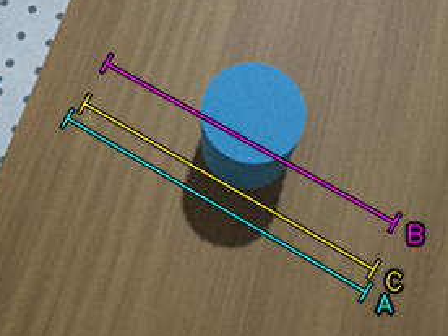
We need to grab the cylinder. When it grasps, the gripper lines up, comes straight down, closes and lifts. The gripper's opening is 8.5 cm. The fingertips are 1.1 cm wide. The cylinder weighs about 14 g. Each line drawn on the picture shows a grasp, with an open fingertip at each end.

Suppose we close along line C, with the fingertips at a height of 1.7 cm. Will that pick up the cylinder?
No.
